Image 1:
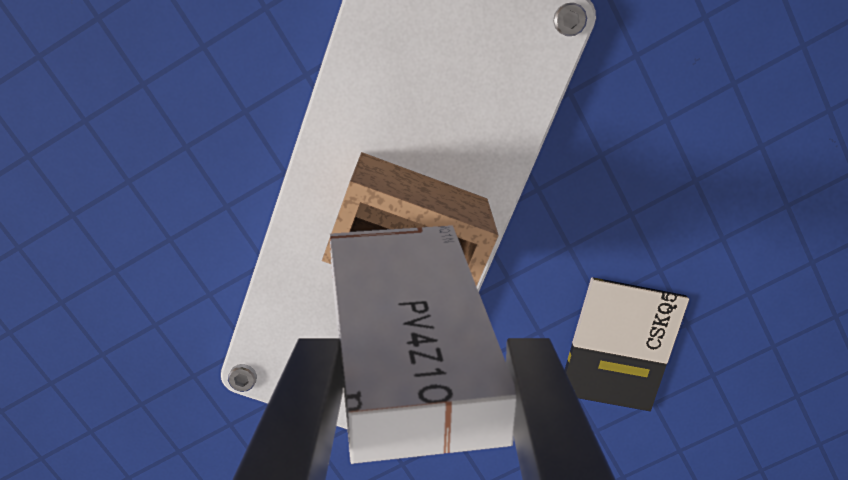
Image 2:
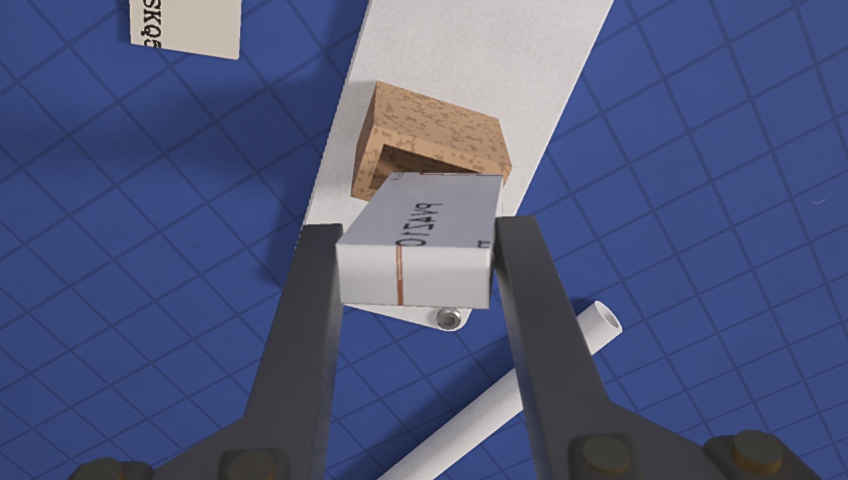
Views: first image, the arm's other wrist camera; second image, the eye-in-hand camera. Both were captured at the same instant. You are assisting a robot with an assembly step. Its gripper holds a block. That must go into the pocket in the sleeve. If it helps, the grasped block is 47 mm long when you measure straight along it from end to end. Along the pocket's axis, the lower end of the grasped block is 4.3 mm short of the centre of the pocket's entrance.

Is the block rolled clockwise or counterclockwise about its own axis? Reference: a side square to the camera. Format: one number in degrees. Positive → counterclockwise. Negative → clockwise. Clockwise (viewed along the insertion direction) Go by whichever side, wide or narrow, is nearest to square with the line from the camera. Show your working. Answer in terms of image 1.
Across its tip, its midline runs from (330, 254) to (451, 246)
Square to the camera, that would run from (332, 264) to (450, 236)
So it's rolled about 11° clockwise
Answer: -11
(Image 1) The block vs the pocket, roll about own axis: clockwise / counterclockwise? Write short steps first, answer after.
Across its tip, its midline runs from (330, 254) to (451, 246)
Matched to the pocket, that would run from (333, 235) to (446, 264)
So it's rolled about 21° counterclockwise
Answer: Counterclockwise
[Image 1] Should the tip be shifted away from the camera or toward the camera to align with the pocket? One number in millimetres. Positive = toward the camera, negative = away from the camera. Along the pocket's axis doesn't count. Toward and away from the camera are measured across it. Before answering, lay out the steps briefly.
Image 1: tip at (391, 250), pocket at (409, 248)
Image 2: tip at (447, 195), pocket at (430, 182)
Let g be the gap along the axis, d the offset away from image 1's camera, and s the offset to the right in image 1
s ≈ -3.3 mm
In image 1 it looks 0.6 mm out along the axis: 0.33 g + 0.94 d + 0.03 s = 0.6
In image 2 it looks 2.9 mm out along the axis: 0.45 g - 0.88 d - 0.12 s = 2.9
Solving: g = 4.2 mm, d = -0.7 mm
Answer: -0.7
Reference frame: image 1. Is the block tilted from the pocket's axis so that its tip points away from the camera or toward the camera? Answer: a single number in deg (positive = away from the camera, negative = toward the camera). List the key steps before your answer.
If it were straight, the block would be seen about 19° from end-on
It's seen about 32° from end-on
Its rear end leans 32 - 19 = 13° away from the camera, so its tip points toward the camera
Answer: -13
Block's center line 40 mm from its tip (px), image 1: (426, 396)
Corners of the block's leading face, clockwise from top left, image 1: (329, 232), (452, 224), (450, 267), (331, 276)
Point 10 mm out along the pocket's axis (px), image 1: (408, 266)
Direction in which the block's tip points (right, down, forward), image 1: [-0.16, -0.51, 0.85]
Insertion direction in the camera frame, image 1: [0.00, -0.31, 0.95]
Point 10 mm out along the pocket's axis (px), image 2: (432, 204)
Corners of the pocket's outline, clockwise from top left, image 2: (383, 143), (493, 176), (474, 218), (368, 188)
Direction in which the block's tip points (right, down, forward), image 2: [0.14, -0.32, 0.94]
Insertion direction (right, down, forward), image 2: [-0.03, -0.52, 0.86]
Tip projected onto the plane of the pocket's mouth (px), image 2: (446, 185)
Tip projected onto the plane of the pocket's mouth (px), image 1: (392, 243)
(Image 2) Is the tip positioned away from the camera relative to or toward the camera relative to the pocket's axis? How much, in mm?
Away, 1.2 mm
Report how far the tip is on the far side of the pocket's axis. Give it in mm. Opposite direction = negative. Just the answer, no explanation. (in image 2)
1.2
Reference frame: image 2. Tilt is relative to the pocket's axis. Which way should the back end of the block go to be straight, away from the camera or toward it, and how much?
Away from the camera, 13 degrees.
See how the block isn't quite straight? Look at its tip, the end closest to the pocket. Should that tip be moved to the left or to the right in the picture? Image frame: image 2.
Left
